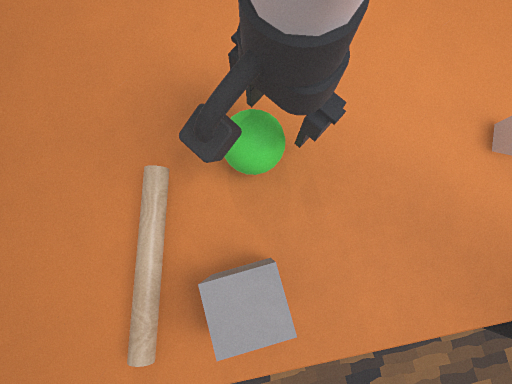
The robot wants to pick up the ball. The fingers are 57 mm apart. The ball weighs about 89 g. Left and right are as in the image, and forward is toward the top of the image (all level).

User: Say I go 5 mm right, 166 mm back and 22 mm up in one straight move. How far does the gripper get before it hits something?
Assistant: About 3 mm
